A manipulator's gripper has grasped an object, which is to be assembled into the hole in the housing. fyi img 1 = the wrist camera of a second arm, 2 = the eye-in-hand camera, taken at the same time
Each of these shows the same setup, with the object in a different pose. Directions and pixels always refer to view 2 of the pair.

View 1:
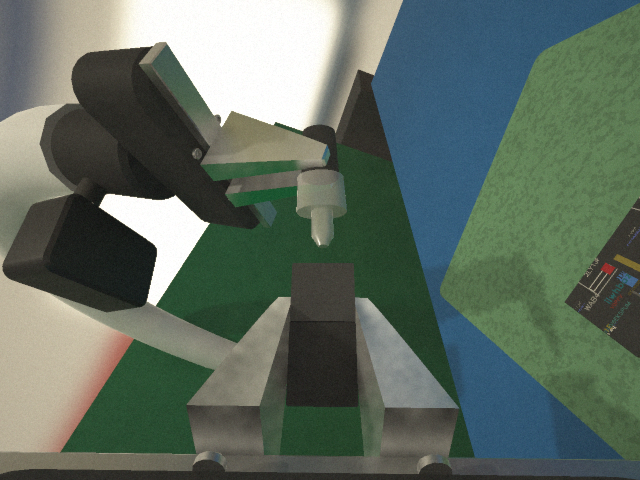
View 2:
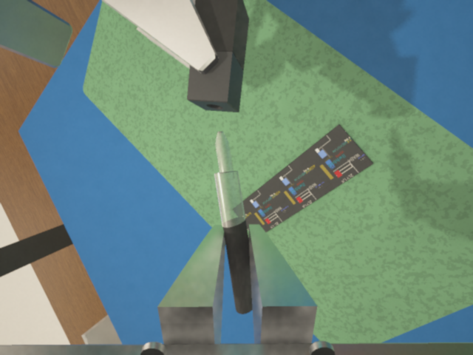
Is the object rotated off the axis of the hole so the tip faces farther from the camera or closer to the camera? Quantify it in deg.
7.4° farther
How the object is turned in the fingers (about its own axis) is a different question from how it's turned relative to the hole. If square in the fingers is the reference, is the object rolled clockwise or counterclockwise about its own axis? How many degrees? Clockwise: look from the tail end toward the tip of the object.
14.2° counterclockwise
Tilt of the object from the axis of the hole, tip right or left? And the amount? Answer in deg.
14.4° left
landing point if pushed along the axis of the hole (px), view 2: (222, 107)
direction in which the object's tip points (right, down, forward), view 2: [-0.15, -0.99, 0.00]

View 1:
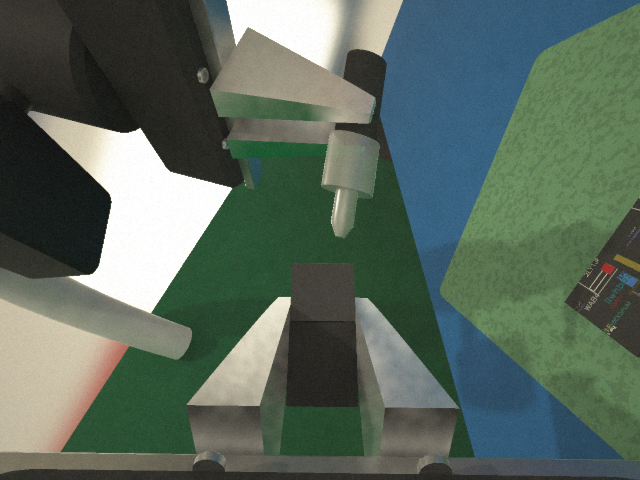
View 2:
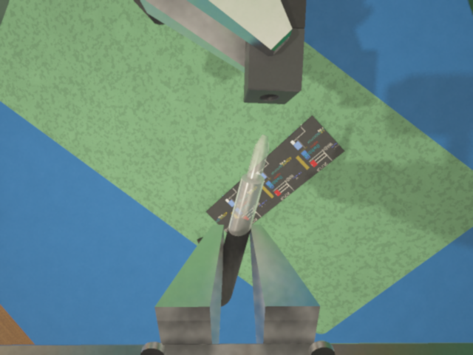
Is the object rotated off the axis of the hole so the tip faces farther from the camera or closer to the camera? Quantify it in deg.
6.8° closer
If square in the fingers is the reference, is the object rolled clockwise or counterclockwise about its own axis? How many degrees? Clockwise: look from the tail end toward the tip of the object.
15.6° counterclockwise
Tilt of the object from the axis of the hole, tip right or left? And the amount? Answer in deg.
13.3° right
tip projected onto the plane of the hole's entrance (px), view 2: (266, 101)
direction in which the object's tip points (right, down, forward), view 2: [0.24, -0.94, -0.24]

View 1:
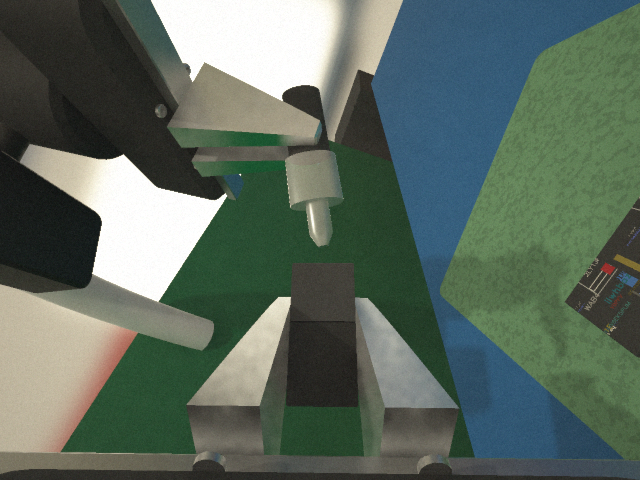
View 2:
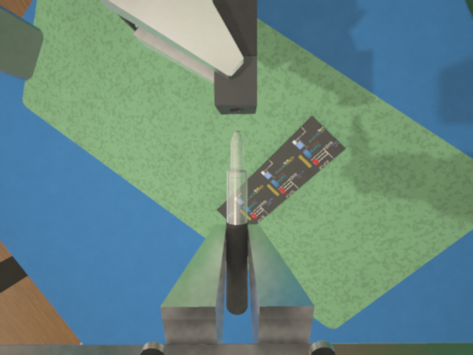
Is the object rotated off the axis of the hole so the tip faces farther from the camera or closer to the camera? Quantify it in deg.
8.1° farther
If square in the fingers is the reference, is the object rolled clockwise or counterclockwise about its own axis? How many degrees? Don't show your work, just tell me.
0.1° counterclockwise
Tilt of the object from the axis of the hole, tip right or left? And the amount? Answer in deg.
0.4° right
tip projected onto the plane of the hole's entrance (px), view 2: (236, 110)
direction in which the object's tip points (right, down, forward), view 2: [0.00, -1.00, 0.04]

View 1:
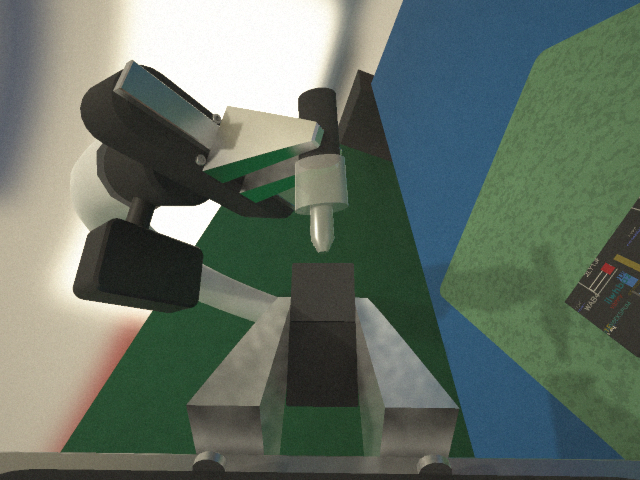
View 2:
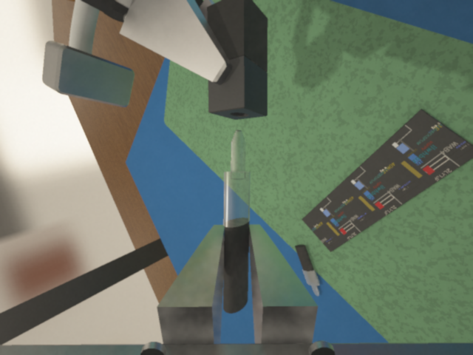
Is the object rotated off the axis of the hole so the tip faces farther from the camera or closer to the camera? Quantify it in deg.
2.1° farther
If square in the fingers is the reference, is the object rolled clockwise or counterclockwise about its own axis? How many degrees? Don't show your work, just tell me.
21.7° counterclockwise
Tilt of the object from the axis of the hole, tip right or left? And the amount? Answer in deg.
1.3° right
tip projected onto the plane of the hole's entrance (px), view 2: (238, 114)
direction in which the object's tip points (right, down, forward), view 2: [0.02, -1.00, -0.03]

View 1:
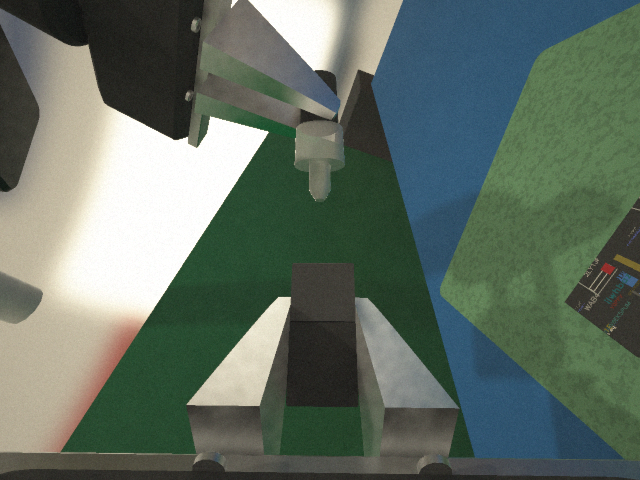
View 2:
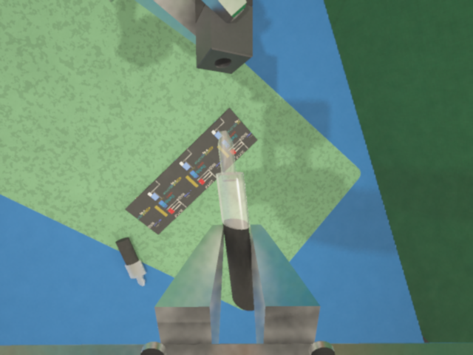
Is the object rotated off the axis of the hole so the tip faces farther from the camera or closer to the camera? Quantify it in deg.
1.6° closer
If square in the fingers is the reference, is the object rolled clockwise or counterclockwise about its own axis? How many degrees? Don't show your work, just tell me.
25.9° clockwise
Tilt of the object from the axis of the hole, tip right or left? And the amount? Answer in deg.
6.6° left
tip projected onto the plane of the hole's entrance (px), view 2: (223, 61)
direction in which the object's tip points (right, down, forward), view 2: [-0.12, -0.99, -0.10]

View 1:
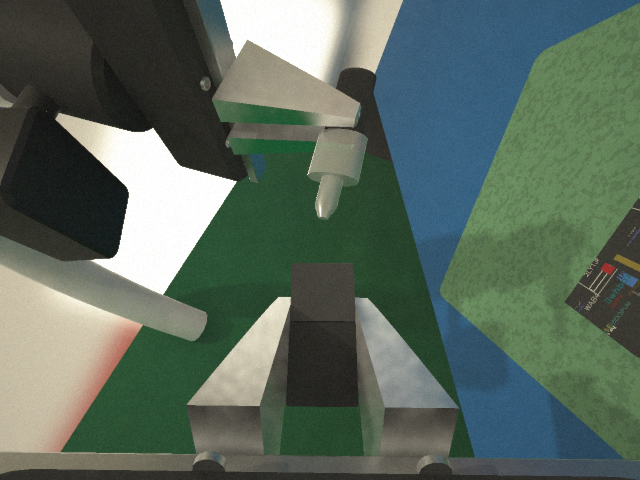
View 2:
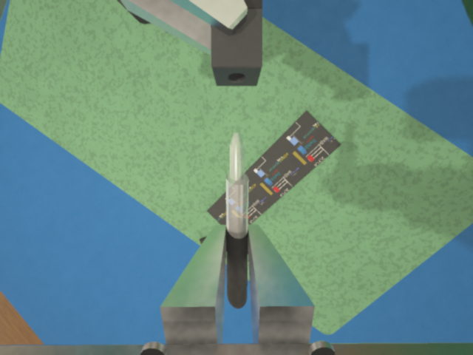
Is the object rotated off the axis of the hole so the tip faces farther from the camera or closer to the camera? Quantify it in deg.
12.2° closer
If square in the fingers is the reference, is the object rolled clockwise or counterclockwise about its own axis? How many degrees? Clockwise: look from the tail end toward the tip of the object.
4.8° clockwise
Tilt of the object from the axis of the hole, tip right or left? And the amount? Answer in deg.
0.4° right
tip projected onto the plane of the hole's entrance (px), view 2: (236, 77)
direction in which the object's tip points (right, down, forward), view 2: [0.00, -0.96, -0.28]
